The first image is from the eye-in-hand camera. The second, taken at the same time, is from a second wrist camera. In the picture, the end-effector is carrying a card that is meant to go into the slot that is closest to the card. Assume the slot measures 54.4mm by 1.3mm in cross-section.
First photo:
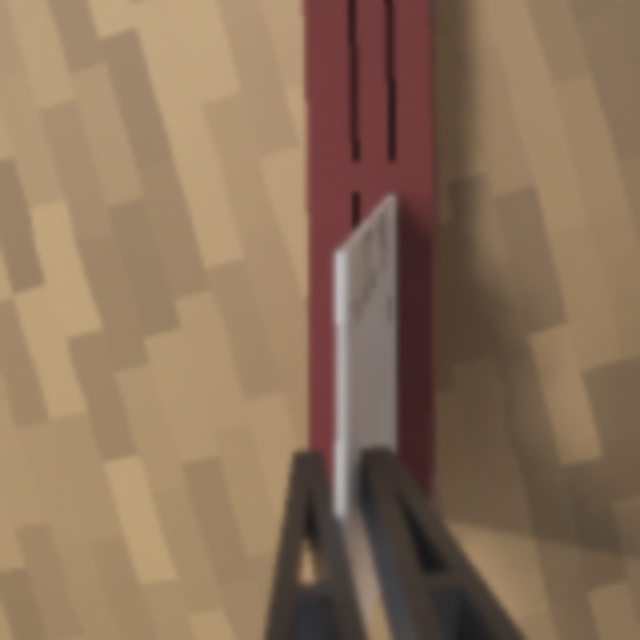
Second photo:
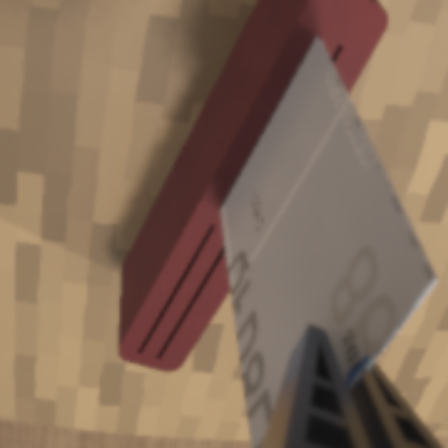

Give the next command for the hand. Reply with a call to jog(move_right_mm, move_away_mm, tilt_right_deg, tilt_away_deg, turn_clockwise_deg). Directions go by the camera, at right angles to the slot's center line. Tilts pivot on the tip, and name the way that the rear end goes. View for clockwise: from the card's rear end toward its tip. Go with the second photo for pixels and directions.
jog(0.0, 0.2, 0, 0, 0)
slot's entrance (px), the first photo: [393, 352]
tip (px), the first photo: [393, 353]
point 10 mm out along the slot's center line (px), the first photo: [389, 365]
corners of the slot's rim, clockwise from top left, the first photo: [388, 197], [396, 197], [395, 500], [387, 500]
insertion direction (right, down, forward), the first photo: [0.24, -0.08, 0.97]
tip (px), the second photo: [267, 128]
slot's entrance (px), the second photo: [267, 129]
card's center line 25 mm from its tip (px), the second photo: [282, 185]
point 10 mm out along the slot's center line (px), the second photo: [273, 150]
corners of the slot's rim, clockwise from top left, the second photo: [314, 38], [319, 40], [225, 209], [220, 208]
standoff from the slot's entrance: 0 mm
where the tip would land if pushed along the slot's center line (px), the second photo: [267, 128]
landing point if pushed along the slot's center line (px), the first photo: [393, 353]
